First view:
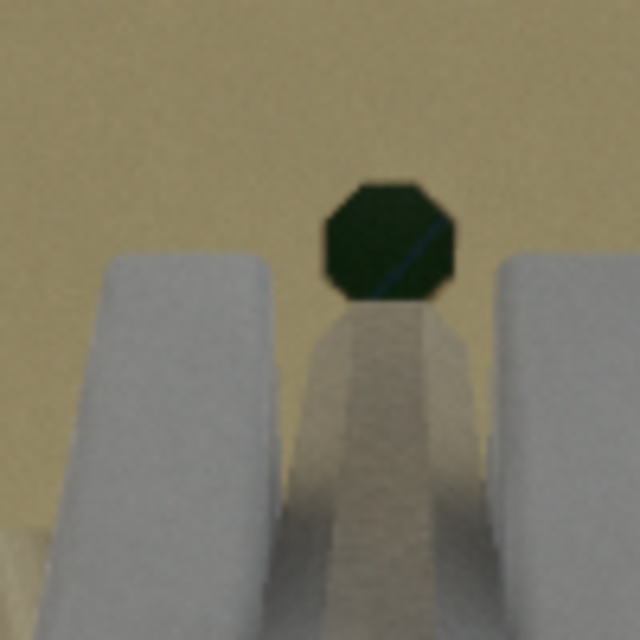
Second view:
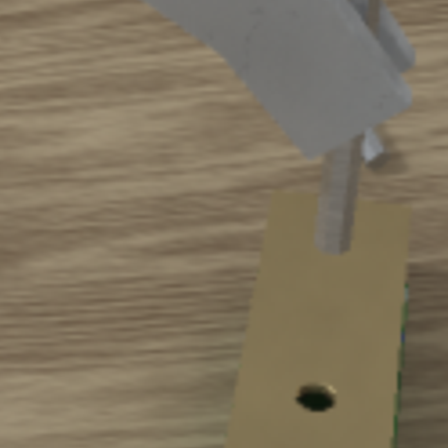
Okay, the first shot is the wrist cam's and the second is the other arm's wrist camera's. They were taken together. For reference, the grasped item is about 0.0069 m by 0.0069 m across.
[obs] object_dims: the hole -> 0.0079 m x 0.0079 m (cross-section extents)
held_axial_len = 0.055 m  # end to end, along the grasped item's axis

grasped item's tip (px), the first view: [389, 374]
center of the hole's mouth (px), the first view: [388, 249]
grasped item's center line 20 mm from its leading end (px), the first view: [387, 469]
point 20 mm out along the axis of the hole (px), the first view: [389, 300]
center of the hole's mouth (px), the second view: [316, 396]
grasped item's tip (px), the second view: [332, 242]
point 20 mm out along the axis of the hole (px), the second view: [324, 324]
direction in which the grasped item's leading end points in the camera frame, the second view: [-0.07, 0.66, 0.75]
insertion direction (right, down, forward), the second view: [-0.07, 0.66, 0.75]
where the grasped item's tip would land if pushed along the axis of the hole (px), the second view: [315, 396]
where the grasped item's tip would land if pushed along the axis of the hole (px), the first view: [388, 252]
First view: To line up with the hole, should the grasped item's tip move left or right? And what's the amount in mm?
0 mm
